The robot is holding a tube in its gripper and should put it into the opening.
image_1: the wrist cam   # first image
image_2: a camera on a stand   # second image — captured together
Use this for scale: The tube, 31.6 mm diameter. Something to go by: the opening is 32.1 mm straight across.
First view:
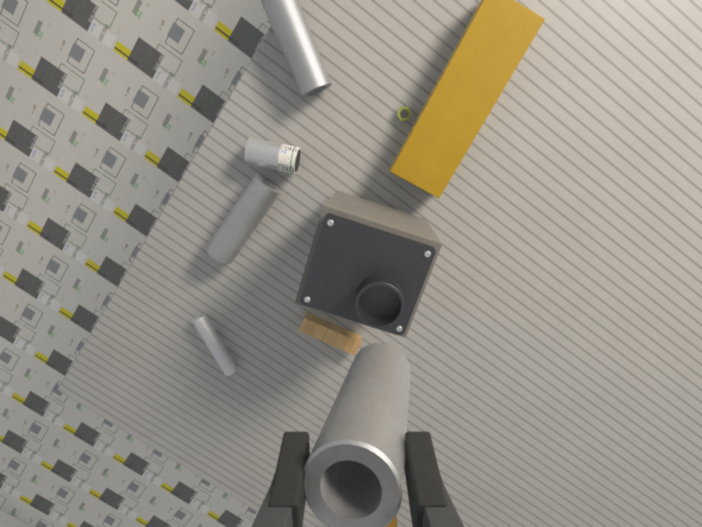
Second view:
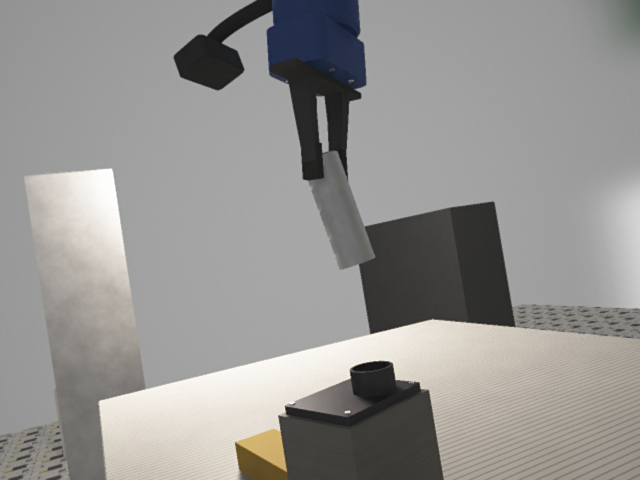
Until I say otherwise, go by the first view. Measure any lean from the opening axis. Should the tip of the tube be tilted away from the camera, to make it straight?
No

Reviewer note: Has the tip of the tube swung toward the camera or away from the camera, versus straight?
The tip has swung 9° away from the camera.

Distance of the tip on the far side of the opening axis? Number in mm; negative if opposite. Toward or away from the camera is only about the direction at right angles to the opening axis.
2.7

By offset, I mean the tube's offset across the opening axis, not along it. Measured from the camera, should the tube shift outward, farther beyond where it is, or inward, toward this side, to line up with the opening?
Inward

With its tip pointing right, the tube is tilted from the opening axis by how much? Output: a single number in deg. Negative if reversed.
6
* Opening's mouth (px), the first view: (379, 306)
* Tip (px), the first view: (380, 371)
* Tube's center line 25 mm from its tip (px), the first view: (375, 391)
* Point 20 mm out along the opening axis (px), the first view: (379, 316)
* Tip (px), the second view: (357, 263)
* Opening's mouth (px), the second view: (371, 366)
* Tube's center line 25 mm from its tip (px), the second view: (347, 235)
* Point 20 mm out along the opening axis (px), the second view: (367, 342)
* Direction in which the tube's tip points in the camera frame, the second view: [0.34, 0.94, 0.00]
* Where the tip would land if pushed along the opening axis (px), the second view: (374, 366)
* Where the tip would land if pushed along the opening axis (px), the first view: (379, 309)

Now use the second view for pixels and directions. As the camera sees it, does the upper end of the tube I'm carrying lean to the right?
No

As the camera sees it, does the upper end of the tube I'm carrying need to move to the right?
Yes
